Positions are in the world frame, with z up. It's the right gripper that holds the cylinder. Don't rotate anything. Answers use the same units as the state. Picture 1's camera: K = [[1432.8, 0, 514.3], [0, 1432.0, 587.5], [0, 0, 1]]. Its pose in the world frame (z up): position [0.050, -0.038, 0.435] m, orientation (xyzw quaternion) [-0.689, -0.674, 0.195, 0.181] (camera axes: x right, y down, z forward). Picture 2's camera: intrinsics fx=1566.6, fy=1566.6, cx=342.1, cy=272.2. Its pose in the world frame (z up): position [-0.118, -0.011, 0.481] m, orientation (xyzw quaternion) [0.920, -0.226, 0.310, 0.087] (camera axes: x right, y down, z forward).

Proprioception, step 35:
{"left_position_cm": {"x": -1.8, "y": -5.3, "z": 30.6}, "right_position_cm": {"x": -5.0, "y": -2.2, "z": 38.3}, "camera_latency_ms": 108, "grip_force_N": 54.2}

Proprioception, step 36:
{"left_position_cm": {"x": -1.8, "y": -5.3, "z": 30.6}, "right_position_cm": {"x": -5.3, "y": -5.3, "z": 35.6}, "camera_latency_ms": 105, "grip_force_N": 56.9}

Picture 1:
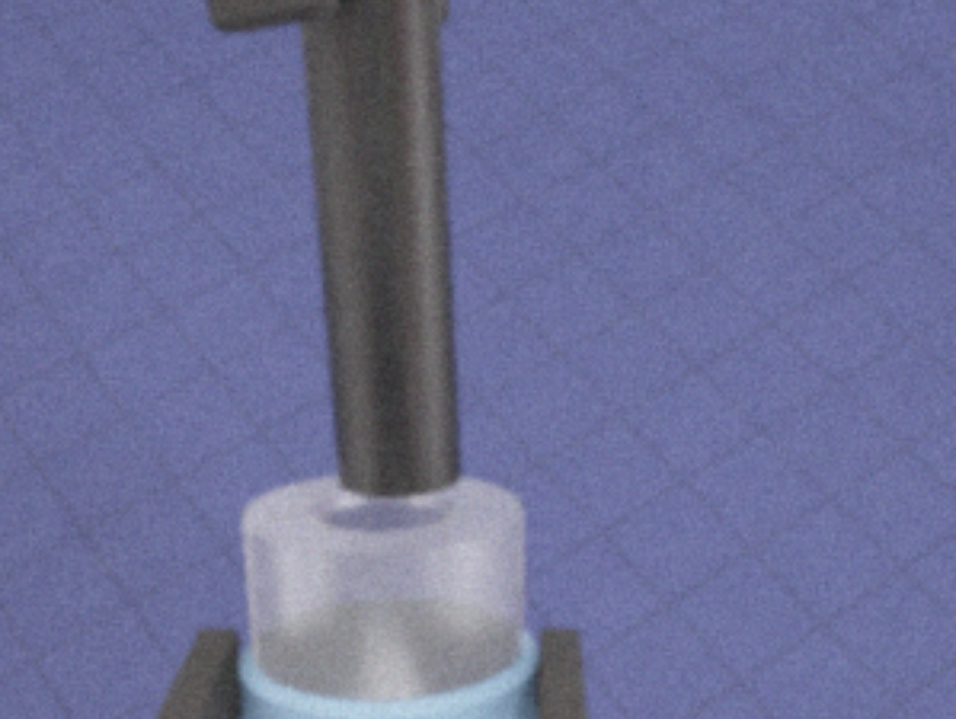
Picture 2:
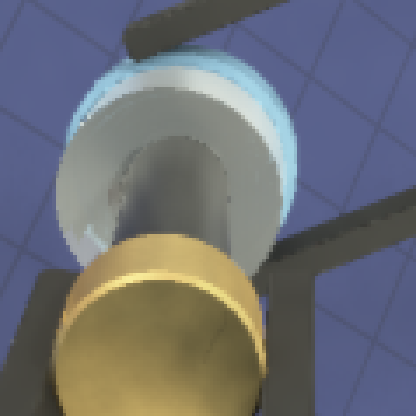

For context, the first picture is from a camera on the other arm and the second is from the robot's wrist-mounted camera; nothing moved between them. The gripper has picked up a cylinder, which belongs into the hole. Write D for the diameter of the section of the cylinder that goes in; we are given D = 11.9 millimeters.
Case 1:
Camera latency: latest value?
105 ms
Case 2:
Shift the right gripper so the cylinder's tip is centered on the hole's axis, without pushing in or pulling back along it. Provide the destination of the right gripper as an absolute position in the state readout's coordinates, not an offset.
{"x": -5.5, "y": -5.5, "z": 35.5}
